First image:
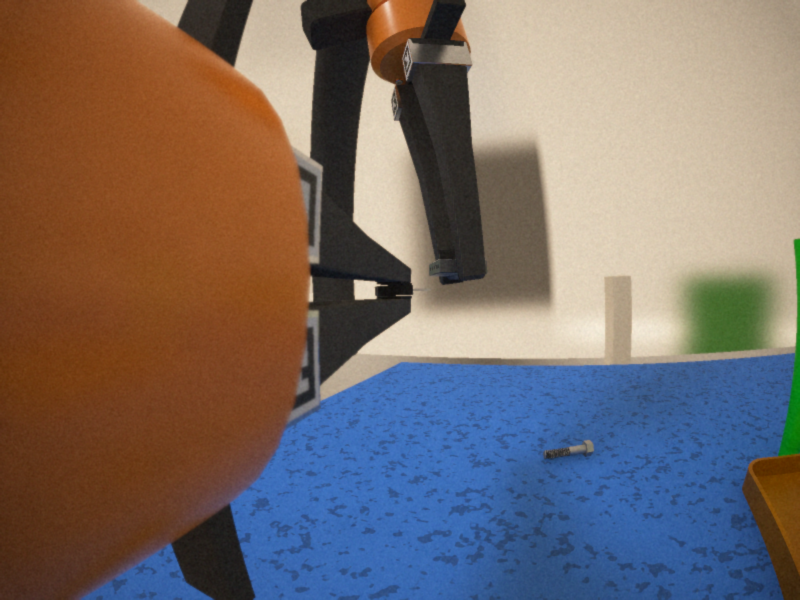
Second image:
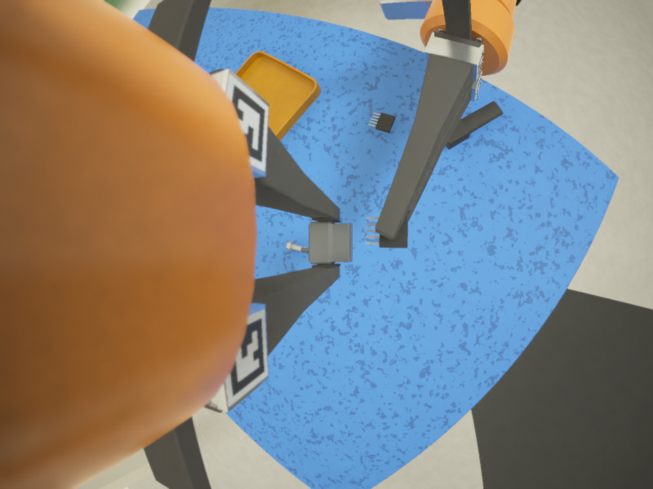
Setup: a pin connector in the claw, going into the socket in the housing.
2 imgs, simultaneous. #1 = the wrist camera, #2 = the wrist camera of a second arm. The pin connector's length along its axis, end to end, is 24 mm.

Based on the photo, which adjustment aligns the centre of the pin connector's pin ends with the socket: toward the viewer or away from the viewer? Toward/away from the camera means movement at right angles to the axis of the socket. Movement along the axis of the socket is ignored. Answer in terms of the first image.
Away

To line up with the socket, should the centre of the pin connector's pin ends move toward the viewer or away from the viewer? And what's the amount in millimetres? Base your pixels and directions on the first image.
7.7 mm away

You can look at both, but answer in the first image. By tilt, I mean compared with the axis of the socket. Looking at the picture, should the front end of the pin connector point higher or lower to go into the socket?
lower

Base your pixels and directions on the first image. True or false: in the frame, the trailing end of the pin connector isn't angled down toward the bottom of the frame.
False

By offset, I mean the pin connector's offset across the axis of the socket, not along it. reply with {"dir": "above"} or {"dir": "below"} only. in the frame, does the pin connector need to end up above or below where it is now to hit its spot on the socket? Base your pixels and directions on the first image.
{"dir": "above"}

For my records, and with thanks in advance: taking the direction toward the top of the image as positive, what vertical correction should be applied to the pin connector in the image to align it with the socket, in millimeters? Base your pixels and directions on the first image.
+10.3 mm
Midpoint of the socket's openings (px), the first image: (433, 268)
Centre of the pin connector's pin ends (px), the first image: (426, 289)
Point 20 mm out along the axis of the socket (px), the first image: (393, 267)
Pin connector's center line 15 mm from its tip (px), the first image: (394, 290)
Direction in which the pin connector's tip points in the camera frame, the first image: [0.99, -0.03, 0.14]
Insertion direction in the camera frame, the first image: [0.99, 0.00, 0.16]
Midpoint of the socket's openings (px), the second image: (350, 242)
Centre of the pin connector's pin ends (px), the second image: (366, 230)
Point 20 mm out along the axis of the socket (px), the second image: (387, 242)
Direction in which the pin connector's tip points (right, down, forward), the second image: [-0.93, -0.02, 0.38]
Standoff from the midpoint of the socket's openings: 5.2 mm
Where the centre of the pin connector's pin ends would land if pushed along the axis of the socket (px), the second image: (357, 230)
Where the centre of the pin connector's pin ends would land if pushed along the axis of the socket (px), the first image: (437, 289)

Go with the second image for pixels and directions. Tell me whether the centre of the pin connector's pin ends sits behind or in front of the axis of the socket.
Behind

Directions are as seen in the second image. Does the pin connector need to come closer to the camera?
Yes.
